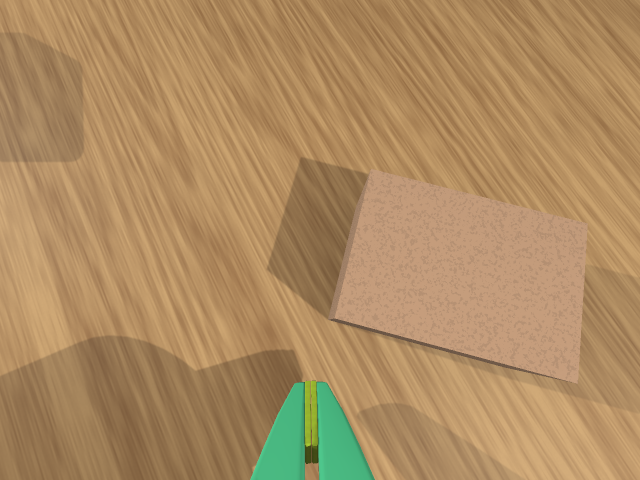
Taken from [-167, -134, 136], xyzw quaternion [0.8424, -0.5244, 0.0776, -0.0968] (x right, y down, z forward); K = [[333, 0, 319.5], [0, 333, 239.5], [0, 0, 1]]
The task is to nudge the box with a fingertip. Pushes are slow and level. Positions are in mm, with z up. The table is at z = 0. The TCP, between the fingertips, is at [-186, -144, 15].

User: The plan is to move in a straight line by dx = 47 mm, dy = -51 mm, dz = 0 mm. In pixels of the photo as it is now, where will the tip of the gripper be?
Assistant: [496, 326]

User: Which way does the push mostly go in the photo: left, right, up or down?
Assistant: right

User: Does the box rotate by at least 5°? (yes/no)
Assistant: yes

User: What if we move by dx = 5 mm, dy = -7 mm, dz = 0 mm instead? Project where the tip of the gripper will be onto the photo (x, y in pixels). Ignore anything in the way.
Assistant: [335, 384]
